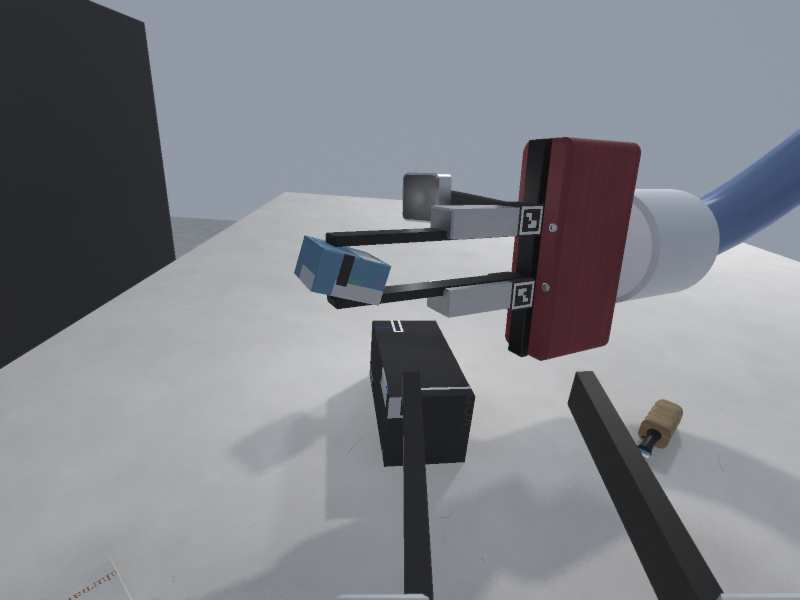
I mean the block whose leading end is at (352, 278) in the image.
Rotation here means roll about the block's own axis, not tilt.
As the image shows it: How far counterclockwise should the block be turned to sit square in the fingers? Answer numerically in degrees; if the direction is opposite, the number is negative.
17.6
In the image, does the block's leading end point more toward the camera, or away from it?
toward
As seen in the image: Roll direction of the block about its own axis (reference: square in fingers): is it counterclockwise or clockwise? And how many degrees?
17.6° clockwise
